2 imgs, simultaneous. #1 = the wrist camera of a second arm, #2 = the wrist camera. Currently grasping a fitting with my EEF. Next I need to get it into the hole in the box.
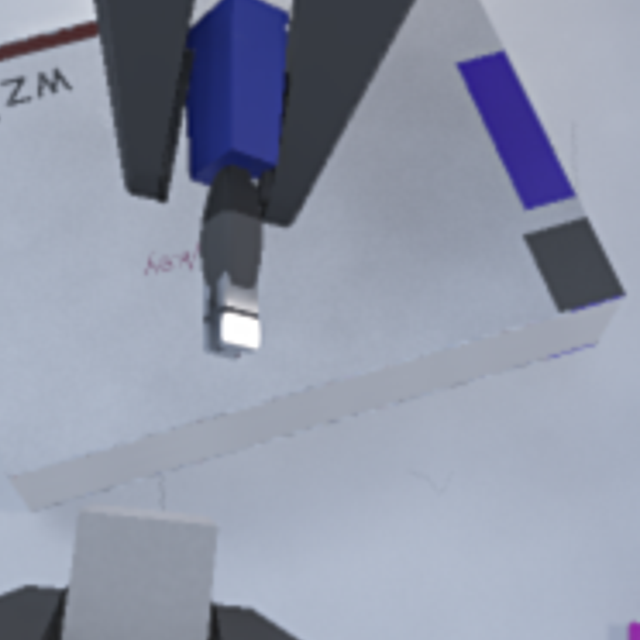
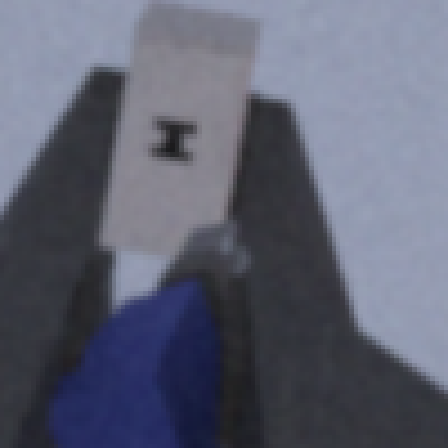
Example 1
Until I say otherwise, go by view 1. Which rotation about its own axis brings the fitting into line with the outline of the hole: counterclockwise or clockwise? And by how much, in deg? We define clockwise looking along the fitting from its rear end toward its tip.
Can't tell exactly from this view: somewhere between 49° clockwise and 22° clockwise. A closer look or another angle would help.
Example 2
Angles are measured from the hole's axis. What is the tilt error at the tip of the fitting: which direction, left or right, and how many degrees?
Right, 5°
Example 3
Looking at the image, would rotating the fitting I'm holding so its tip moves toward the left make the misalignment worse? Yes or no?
No
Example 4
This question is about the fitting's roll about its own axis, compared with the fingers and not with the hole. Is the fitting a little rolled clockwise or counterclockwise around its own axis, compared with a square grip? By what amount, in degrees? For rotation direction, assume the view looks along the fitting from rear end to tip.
Unclear from this view: somewhere between 11° counterclockwise and 39° counterclockwise. I'd look again from closer, or from another side.
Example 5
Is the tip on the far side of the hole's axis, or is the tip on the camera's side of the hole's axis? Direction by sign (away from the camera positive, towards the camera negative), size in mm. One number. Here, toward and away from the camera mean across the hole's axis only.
-2.3
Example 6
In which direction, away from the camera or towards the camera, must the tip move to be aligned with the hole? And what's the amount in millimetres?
2.3 mm away
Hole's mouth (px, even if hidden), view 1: (143, 532)
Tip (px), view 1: (229, 352)
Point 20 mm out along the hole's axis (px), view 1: (162, 364)
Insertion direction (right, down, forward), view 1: [-0.09, 0.96, -0.26]
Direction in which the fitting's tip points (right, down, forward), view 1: [-0.01, 0.97, -0.25]
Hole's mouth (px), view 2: (173, 140)
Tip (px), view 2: (220, 243)
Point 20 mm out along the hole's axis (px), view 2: (152, 200)
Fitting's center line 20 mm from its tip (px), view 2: (185, 325)
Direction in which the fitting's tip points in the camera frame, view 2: [0.06, -0.25, 0.97]
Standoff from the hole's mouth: 21.7 mm
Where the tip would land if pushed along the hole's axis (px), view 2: (234, 173)
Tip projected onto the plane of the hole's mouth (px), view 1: (211, 535)
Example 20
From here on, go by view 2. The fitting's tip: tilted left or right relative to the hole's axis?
Right
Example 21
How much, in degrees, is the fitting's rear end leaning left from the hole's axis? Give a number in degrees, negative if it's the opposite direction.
+5
